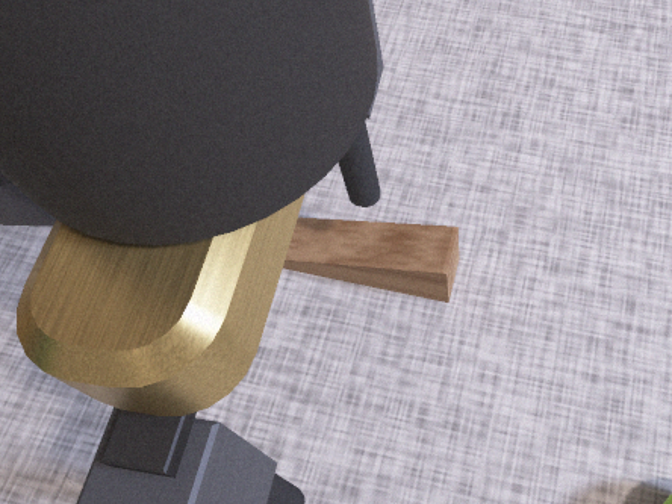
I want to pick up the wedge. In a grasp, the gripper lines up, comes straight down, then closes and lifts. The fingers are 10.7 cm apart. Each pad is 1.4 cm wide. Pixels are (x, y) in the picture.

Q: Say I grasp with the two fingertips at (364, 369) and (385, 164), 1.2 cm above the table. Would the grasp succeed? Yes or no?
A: Yes
